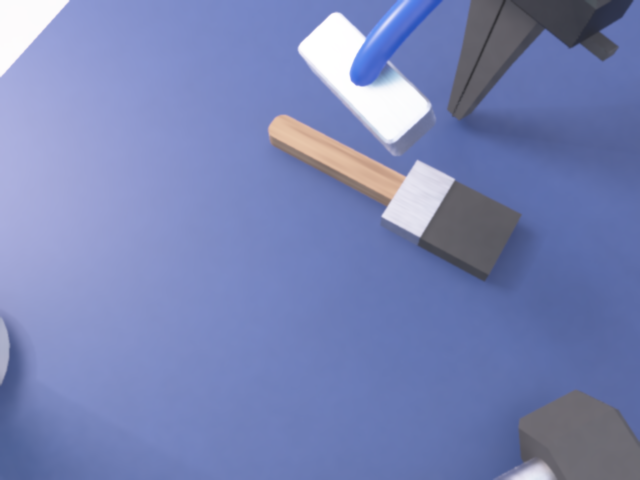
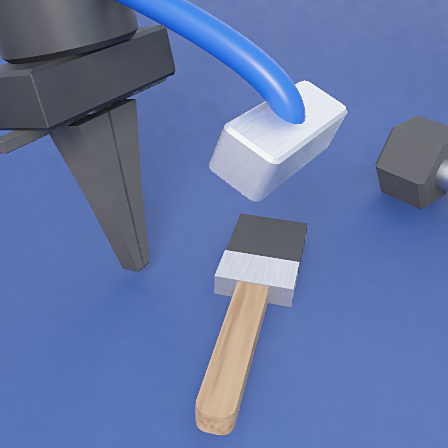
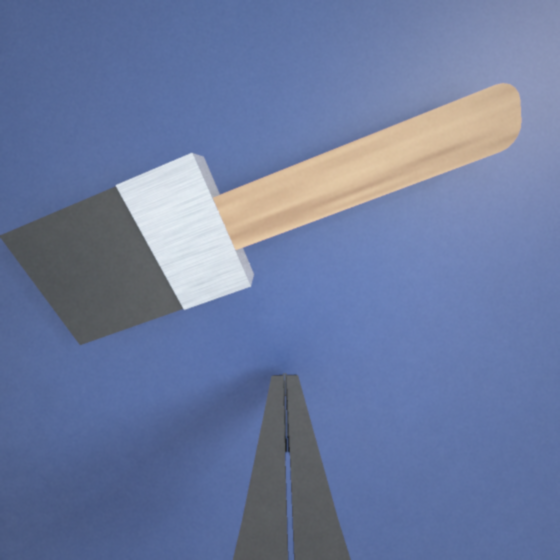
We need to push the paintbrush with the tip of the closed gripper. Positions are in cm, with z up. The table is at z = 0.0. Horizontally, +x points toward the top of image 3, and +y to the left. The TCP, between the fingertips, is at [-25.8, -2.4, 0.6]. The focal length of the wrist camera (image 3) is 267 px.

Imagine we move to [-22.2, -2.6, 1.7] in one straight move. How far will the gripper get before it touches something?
All the way
